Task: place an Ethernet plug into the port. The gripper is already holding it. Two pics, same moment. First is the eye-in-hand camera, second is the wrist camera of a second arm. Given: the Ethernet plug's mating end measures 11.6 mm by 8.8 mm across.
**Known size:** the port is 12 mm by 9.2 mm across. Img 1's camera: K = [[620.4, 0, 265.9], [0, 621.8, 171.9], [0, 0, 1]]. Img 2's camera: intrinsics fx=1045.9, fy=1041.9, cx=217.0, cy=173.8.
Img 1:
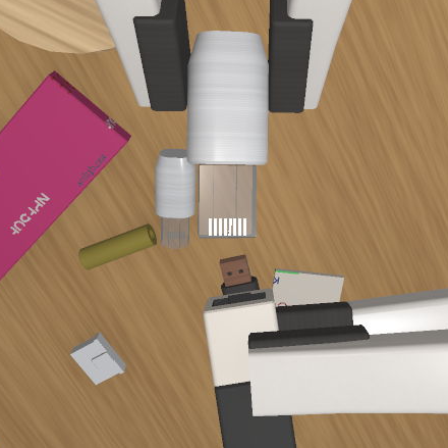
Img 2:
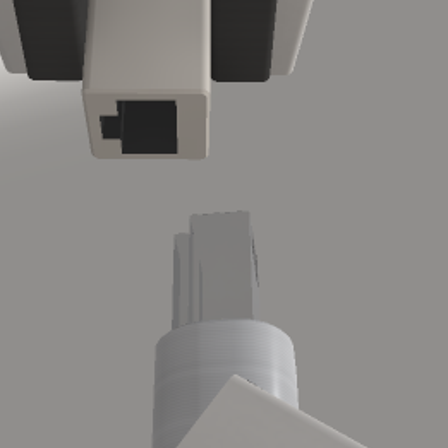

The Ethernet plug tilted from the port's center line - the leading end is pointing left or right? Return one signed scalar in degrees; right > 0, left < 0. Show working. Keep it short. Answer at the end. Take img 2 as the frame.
Leading end at (225, 242)
10 mm back along its center line: (226, 317)
If it were straight, that would be at (225, 324)
The difference has a component of 0.3 px left
At about 9.21 px/mm, that's 0.3 / 9.21 = 0.0 mm
Its rear end leans asin(0.0 / 10) = 0° that way
Answer: 0
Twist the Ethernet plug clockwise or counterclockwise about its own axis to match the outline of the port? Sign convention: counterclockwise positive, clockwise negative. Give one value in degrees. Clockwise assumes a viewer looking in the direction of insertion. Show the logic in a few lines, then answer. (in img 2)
Across its leading end, its midline runs from (186, 244) to (263, 239)
Matched to the port, that would run from (186, 241) to (263, 242)
So it's rolled about 8° counterclockwise
Answer: -8
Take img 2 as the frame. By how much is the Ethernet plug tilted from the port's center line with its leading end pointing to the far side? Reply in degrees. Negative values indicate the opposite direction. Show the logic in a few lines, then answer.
If it were straight, the Ethernet plug would be seen about 64° from end-on
It's seen about 54° from end-on
Its rear end leans 64 - 54 = 10° to the near side, so its leading end points to the far side
Answer: 10
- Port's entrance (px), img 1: (239, 299)
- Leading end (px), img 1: (226, 236)
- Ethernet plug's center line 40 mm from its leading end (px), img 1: (228, 43)
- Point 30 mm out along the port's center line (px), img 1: (218, 166)
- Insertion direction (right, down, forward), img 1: [0.15, 0.99, 0.01]
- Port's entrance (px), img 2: (148, 128)
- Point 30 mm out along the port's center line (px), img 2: (139, 364)
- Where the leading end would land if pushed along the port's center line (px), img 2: (224, 129)
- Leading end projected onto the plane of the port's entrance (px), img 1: (237, 308)
